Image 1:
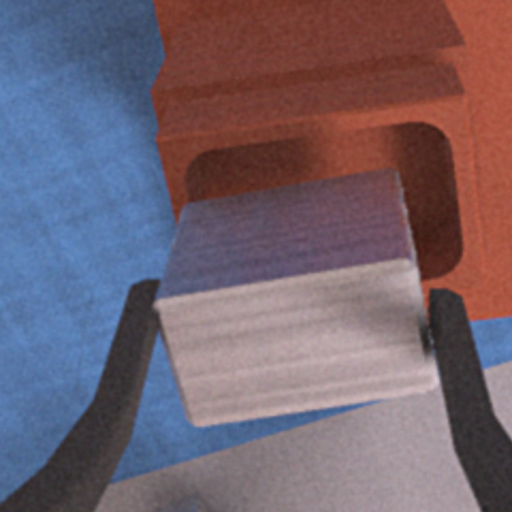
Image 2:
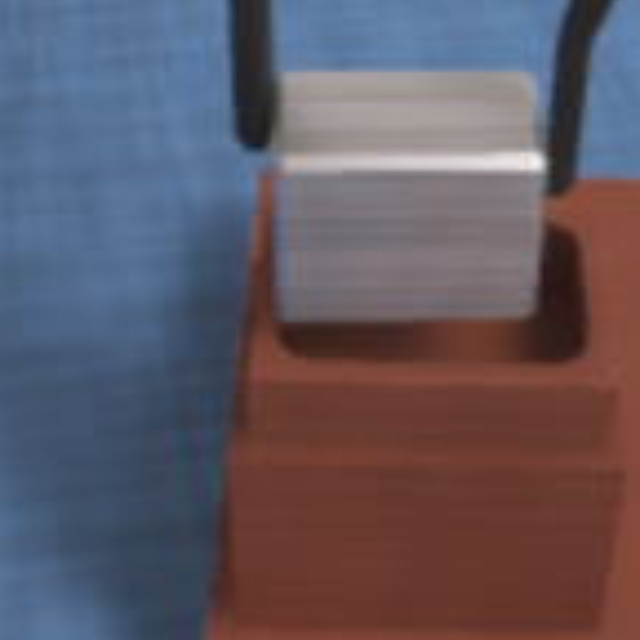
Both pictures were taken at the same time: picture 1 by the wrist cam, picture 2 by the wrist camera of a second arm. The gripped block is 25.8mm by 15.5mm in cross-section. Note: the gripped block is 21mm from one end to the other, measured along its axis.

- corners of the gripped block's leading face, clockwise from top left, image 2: (287, 232), (513, 229), (525, 317), (286, 321)
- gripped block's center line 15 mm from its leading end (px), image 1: (297, 317)
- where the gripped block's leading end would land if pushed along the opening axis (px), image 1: (301, 226)
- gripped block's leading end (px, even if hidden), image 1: (300, 239)
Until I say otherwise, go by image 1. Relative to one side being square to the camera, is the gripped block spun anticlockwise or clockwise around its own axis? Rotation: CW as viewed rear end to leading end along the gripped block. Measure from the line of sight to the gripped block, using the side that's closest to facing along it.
anticlockwise
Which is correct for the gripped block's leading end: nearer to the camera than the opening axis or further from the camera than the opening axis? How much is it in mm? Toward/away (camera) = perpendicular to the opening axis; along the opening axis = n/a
further, 1 mm
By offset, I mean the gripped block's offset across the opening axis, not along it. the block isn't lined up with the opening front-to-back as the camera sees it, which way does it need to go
forward, toward the camera
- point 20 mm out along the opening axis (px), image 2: (441, 137)
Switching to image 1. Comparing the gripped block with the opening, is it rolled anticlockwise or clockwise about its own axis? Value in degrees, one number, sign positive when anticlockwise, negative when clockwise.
3.1
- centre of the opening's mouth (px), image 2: (433, 287)
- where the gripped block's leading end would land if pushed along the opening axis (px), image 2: (403, 293)
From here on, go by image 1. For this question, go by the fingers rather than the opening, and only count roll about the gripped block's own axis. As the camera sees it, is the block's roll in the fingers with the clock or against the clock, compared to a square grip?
against the clock
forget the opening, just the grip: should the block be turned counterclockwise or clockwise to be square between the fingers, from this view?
clockwise
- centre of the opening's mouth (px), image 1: (325, 216)
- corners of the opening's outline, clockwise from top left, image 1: (177, 154), (448, 116), (467, 275), (213, 306)
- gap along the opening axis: 3 mm
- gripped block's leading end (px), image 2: (403, 273)
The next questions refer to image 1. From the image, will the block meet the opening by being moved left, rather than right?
No
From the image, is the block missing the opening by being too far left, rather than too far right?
Yes
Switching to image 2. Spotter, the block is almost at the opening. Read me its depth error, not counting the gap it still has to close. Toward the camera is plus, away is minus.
+1 mm
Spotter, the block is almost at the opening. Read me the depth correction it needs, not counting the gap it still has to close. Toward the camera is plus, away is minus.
-1 mm
